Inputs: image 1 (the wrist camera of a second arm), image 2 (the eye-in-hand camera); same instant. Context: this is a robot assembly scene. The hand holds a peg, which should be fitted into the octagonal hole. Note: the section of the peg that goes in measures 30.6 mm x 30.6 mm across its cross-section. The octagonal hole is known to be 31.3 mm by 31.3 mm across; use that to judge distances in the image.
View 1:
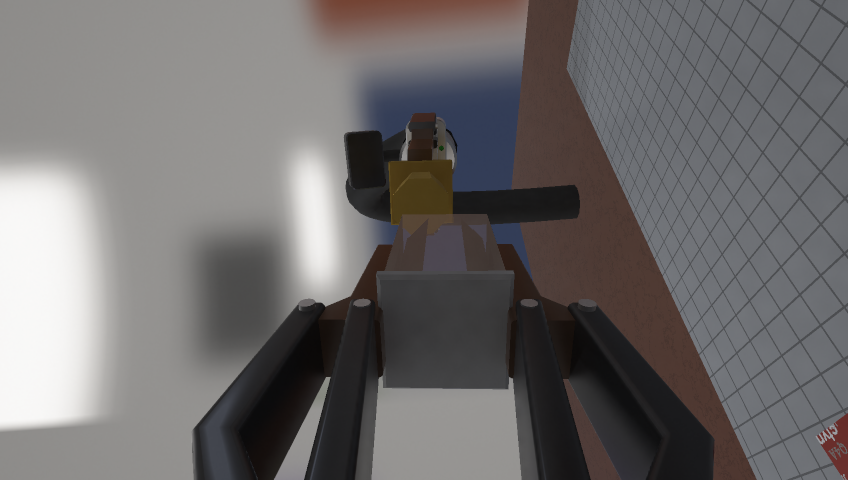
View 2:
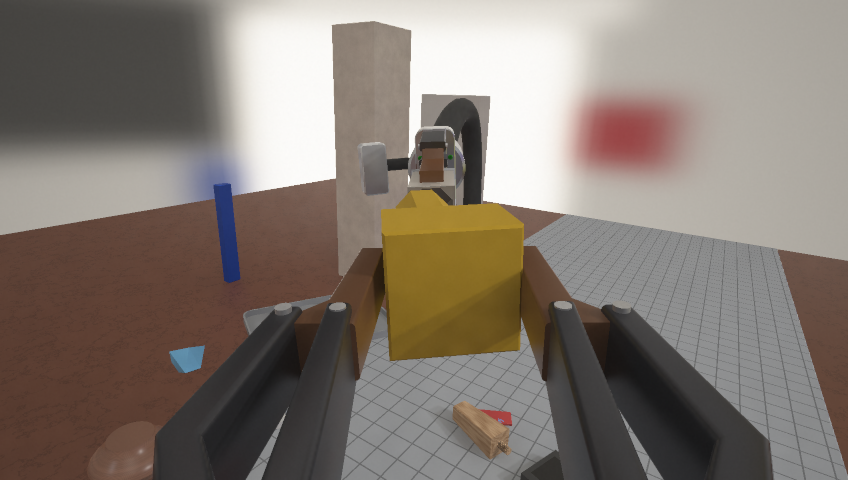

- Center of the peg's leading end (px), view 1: [420, 206]
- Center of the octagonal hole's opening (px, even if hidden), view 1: [444, 253]
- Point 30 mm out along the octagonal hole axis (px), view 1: [444, 230]
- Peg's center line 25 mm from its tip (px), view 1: [421, 201]
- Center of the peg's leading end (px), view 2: [422, 215]
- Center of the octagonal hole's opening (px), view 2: [431, 209]
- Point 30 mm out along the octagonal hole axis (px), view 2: [430, 220]
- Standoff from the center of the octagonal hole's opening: 61.5 mm
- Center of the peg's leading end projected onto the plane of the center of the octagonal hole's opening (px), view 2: [426, 192]
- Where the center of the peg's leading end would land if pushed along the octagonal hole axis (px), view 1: [413, 245]

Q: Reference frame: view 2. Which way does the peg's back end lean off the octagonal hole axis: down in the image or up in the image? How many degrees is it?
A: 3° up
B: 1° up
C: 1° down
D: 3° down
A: A

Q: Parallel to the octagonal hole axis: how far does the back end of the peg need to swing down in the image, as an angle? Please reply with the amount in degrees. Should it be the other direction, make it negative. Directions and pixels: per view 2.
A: 3

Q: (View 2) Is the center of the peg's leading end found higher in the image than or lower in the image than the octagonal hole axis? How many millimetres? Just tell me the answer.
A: 12.7 mm higher

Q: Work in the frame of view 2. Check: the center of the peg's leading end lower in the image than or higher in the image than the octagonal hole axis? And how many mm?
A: 12.7 mm higher

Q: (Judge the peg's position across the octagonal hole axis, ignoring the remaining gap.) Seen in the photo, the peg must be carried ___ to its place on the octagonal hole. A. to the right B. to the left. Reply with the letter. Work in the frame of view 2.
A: A

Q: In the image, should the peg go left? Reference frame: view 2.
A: No

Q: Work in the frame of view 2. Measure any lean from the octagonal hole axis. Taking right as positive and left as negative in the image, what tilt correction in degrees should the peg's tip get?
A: 8°

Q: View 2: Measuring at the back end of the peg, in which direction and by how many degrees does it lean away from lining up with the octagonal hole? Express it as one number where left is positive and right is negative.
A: -8°

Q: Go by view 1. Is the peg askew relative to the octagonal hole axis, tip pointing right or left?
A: Right
